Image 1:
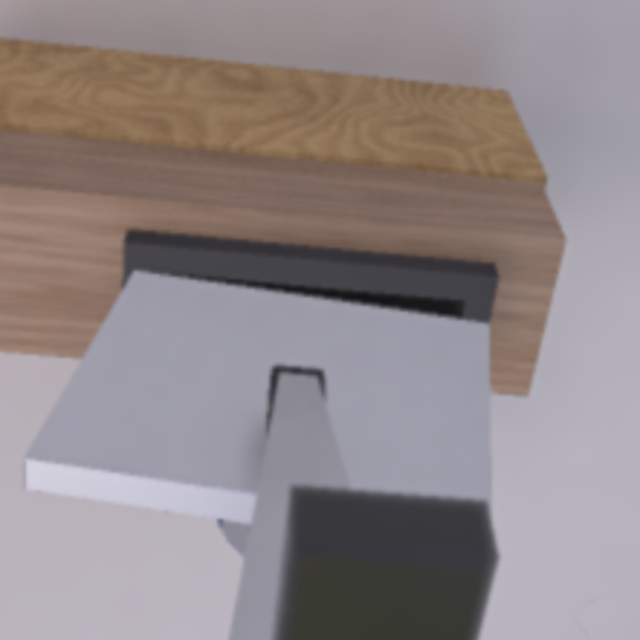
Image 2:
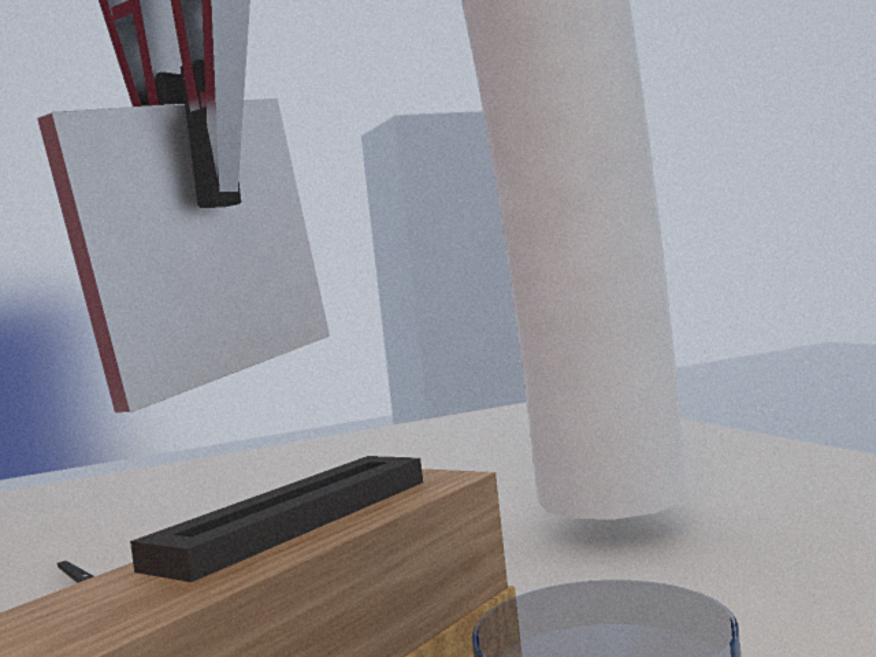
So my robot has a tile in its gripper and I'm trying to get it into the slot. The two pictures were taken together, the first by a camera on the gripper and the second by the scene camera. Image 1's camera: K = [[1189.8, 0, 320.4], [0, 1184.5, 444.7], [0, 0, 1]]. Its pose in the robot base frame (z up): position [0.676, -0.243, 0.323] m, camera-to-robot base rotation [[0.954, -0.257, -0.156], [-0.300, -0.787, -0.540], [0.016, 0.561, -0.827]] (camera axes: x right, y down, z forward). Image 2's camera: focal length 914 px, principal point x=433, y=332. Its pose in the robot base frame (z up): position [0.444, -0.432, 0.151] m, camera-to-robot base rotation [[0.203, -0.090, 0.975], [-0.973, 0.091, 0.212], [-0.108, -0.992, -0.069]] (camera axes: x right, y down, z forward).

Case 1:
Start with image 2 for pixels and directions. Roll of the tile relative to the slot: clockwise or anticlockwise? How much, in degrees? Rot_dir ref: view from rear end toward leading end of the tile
0°
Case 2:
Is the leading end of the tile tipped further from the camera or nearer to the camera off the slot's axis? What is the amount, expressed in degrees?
4° further
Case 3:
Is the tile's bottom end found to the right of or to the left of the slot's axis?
left
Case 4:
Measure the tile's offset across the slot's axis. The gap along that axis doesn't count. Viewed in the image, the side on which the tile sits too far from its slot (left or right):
Left
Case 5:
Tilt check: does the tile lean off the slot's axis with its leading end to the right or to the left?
right
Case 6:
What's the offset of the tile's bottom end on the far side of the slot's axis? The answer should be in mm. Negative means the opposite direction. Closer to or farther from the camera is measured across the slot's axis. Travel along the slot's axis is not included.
8.5
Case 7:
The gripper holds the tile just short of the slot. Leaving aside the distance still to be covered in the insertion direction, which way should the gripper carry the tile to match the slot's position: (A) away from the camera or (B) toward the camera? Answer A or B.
B
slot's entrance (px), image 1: x=309, y=299
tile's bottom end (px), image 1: x=309, y=310
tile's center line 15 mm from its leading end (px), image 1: x=298, y=348
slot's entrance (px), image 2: x=292, y=494
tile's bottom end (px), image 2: x=234, y=370
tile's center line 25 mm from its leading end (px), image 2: x=209, y=268
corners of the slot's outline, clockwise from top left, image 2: x=172, y=534, x=370, y=461, x=388, y=462, x=191, y=537
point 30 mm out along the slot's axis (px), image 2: x=277, y=367
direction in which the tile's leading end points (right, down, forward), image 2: [0.20, 0.97, 0.16]
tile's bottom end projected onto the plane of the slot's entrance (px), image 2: x=249, y=493
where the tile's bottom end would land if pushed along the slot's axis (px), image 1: x=308, y=241
